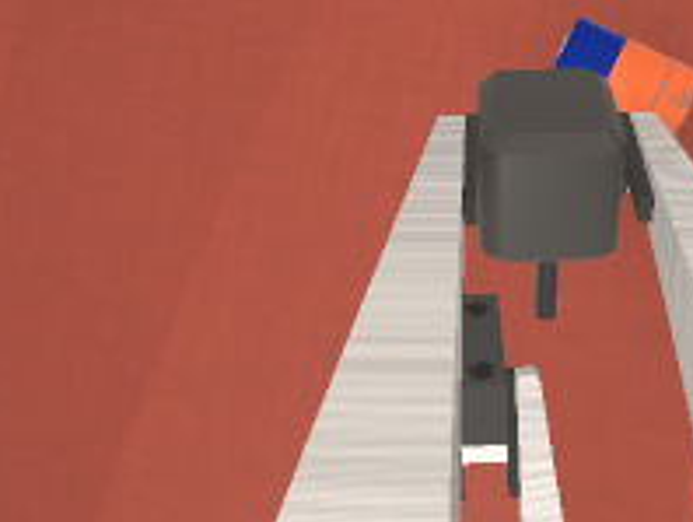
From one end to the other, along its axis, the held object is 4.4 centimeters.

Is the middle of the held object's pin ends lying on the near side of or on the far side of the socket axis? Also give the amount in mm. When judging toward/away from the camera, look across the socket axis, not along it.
10.7 mm to the far side
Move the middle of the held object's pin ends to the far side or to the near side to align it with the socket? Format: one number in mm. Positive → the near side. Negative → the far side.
10.7
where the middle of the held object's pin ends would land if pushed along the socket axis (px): (542, 304)
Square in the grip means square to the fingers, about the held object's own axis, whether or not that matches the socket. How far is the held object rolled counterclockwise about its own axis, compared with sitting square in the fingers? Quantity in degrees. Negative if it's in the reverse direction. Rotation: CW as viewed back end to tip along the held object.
0
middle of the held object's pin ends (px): (543, 286)
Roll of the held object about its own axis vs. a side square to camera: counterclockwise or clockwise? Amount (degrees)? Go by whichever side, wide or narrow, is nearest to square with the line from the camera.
4° counterclockwise
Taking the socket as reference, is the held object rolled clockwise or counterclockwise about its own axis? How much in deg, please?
3° clockwise
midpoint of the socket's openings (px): (479, 337)
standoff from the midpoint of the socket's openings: 5.0 mm
